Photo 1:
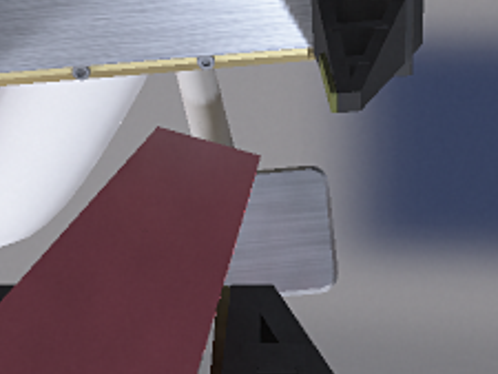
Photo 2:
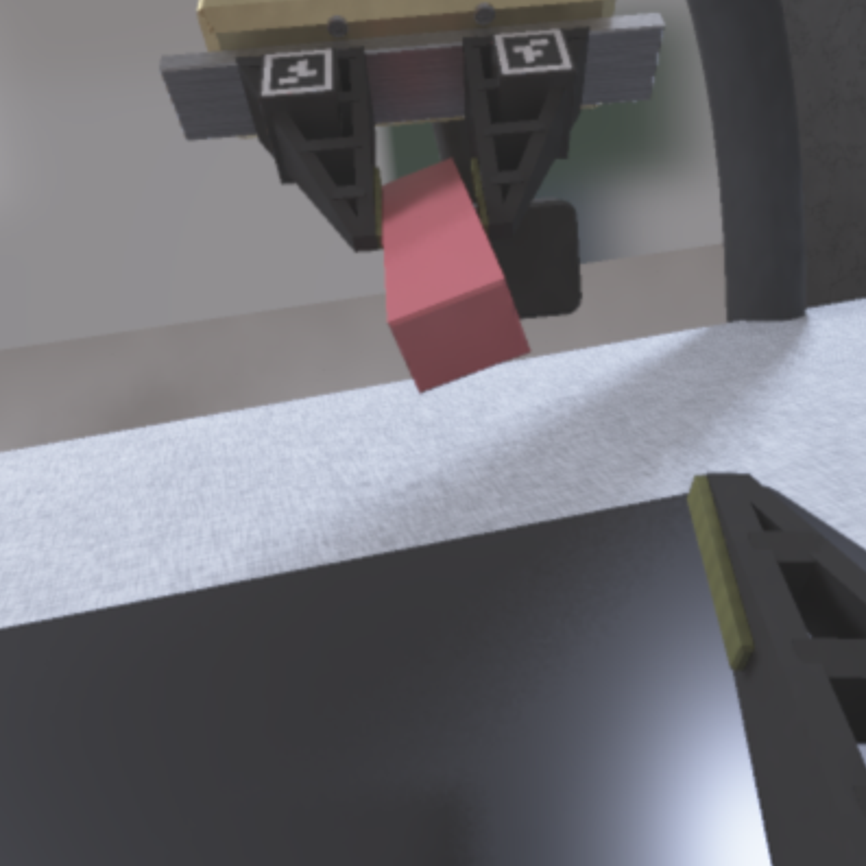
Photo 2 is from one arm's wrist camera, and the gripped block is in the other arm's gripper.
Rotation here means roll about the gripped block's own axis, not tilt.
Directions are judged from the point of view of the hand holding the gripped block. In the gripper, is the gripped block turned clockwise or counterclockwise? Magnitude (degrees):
Clockwise, 16 degrees

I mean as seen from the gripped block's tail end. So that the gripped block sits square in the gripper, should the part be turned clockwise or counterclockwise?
Counterclockwise
